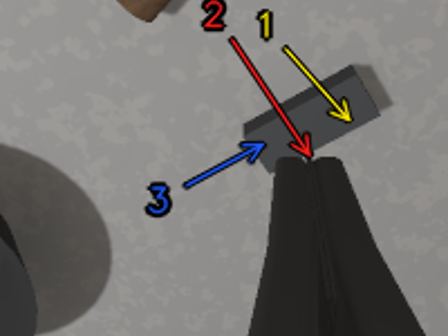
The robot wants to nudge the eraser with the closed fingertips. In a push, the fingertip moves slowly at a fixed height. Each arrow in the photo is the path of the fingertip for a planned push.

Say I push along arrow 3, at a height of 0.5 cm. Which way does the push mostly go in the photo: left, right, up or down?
right

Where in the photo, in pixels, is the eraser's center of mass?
[309, 119]

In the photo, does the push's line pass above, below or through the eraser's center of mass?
Through it

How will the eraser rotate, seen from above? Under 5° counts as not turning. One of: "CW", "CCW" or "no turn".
no turn
